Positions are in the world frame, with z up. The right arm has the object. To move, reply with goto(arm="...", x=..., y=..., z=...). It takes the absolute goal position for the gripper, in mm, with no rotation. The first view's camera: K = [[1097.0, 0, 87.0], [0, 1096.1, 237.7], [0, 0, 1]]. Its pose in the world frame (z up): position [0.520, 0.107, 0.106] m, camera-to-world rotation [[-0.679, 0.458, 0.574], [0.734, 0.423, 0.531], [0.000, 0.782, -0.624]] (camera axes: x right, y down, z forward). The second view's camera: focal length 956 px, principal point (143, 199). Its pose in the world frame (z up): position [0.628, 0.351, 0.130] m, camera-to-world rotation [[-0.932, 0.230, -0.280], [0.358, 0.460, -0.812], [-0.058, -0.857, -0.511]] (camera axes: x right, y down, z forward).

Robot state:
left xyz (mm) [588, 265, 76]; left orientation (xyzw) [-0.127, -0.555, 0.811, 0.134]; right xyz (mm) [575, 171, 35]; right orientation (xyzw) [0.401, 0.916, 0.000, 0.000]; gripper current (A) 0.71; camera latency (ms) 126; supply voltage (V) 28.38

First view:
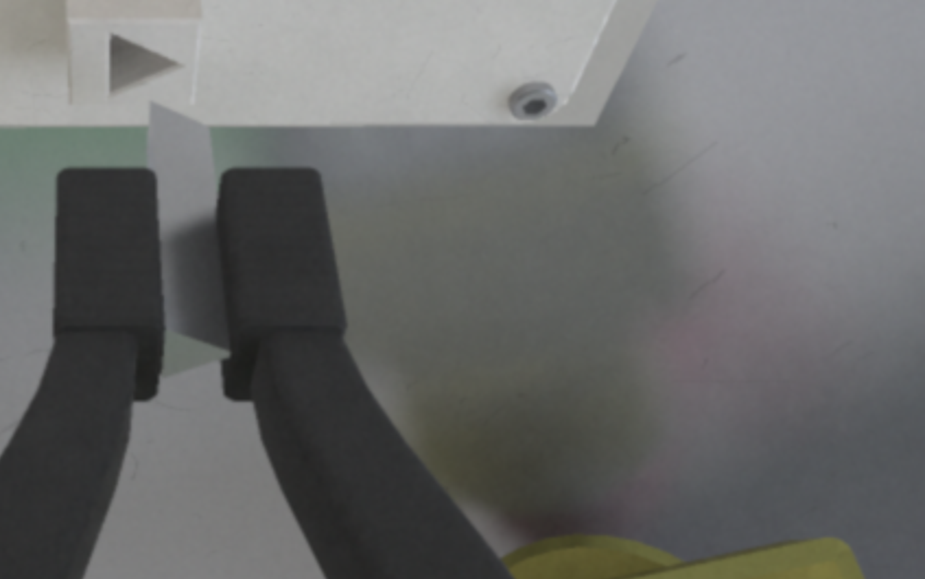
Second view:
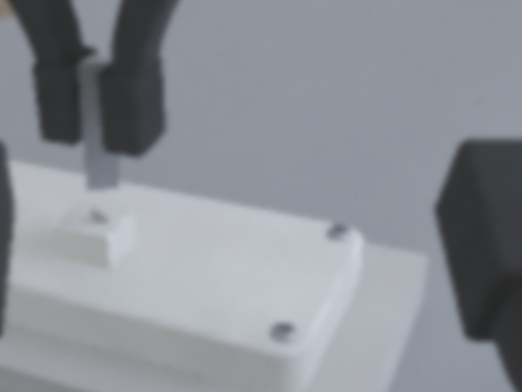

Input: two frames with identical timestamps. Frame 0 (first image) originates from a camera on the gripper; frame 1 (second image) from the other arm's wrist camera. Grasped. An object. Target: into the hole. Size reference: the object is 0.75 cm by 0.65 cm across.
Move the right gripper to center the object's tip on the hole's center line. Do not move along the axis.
goto(arm="right", x=577, y=168, z=35)
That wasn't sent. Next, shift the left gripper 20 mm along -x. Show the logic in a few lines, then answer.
Now at [588, 265, 76]
Move by [-20, 0, 0]
x: 588 - 20 = 568
y: 265 + 0 = 265
z: 76 + 0 = 76
Final answer: goto(arm="left", x=568, y=265, z=76)
